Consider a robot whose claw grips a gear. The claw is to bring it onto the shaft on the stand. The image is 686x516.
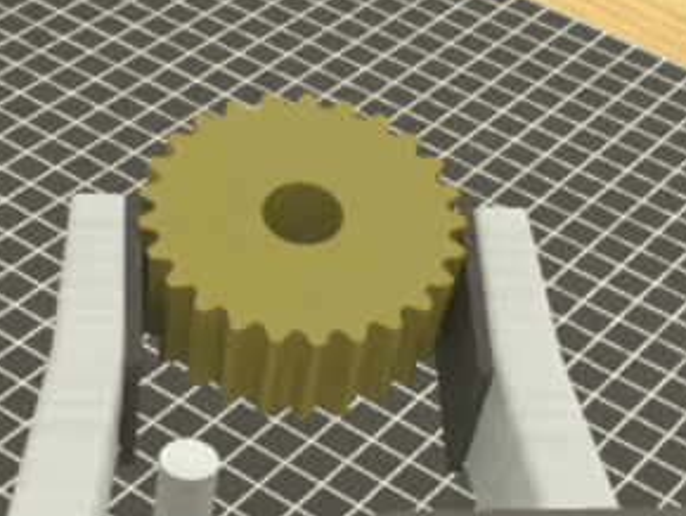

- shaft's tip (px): (189, 459)
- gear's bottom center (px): (289, 291)
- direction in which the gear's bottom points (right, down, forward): [-0.07, 0.55, 0.83]
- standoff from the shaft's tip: 28 mm
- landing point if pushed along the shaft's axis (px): (266, 434)
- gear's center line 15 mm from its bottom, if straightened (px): (302, 206)
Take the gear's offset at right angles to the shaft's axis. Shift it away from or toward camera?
Toward
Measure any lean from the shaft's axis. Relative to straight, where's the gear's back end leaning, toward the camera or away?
It's leaning toward the camera.
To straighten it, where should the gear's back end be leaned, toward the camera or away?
It should be leaned away from the camera.
